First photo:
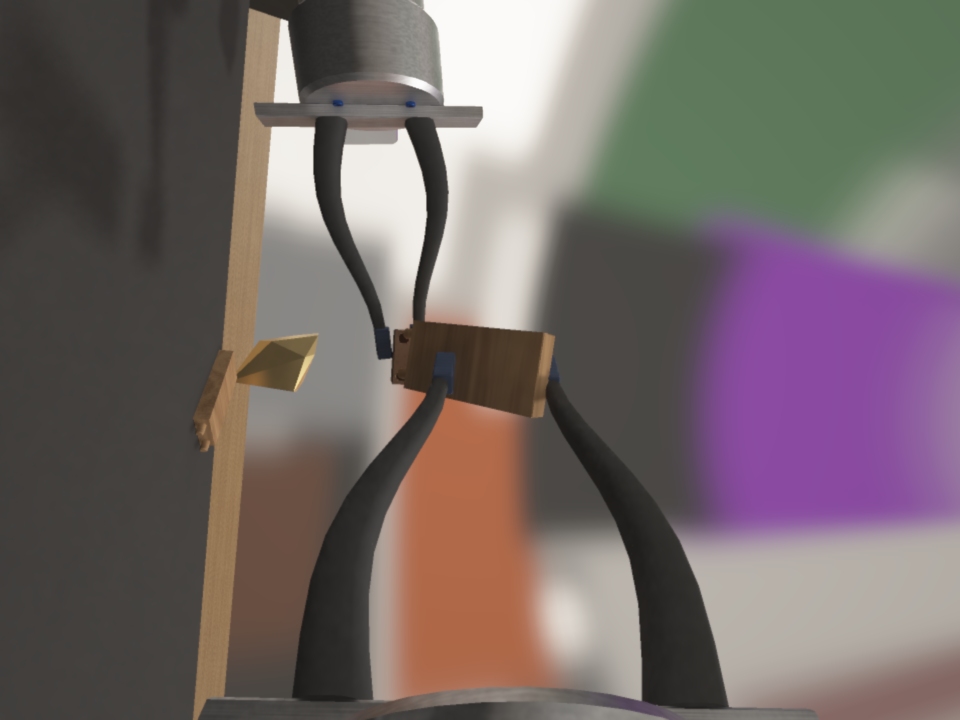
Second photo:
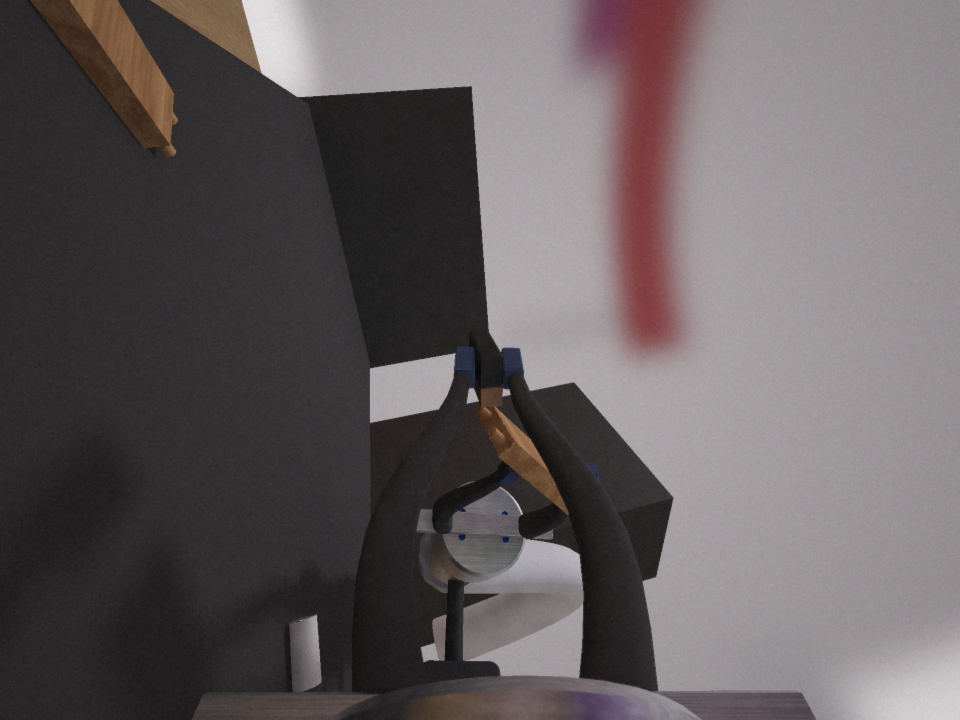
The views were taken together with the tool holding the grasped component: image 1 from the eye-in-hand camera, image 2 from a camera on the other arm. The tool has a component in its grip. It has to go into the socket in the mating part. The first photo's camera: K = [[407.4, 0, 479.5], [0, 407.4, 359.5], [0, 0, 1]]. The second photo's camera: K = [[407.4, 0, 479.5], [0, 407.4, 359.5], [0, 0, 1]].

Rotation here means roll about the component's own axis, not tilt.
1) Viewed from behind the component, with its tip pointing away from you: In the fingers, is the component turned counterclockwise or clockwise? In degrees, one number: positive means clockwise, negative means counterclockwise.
12
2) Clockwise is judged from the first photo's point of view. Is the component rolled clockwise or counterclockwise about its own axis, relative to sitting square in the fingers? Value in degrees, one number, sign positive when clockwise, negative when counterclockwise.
12
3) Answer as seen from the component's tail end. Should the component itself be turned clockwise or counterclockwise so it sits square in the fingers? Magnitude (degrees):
Counterclockwise, 12°
